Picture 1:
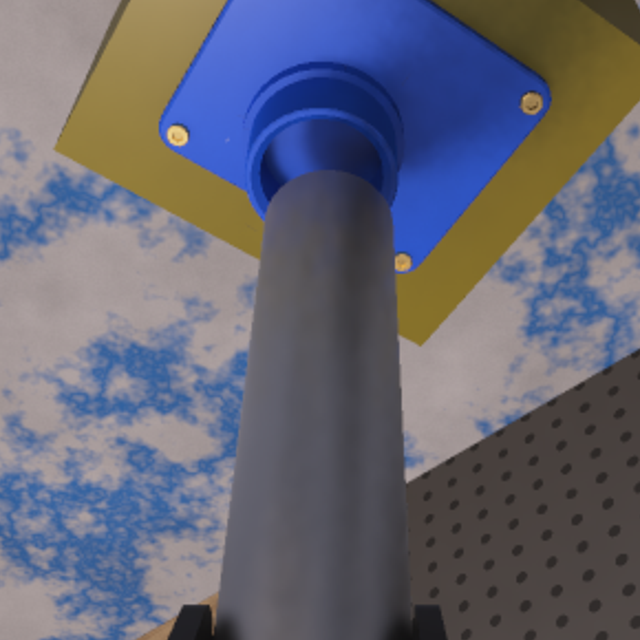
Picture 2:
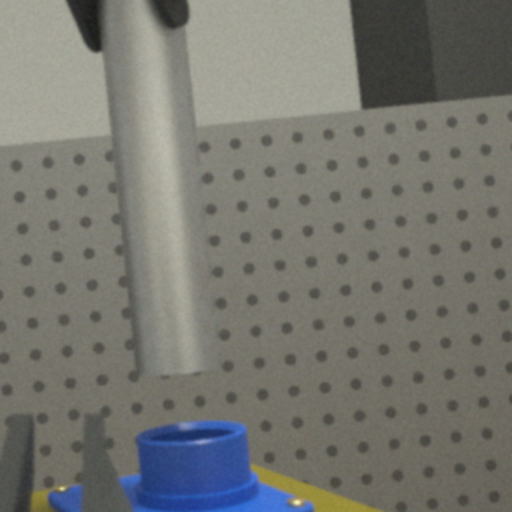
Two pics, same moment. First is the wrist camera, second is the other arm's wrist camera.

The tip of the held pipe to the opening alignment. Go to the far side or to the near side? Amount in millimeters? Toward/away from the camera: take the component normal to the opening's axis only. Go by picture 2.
near side, 1 mm
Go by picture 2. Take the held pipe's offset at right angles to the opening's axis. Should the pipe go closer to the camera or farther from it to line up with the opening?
Closer
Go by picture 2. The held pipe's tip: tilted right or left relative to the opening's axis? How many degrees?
0°
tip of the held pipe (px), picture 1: [329, 227]
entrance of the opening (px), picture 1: [321, 180]
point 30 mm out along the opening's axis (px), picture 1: [317, 250]
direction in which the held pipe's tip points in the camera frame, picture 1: [0.00, -0.66, 0.75]
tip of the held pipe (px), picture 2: [178, 369]
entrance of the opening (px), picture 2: [190, 431]
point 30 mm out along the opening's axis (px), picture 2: [181, 341]
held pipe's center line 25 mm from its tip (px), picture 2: [170, 294]
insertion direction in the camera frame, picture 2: [0.10, 0.99, -0.02]
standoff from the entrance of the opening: 21 mm
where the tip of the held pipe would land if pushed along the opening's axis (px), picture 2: [185, 431]
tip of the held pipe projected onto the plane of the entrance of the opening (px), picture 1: [330, 181]
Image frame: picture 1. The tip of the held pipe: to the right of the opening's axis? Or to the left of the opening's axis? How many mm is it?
right, 2 mm
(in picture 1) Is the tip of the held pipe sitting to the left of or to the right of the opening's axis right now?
right
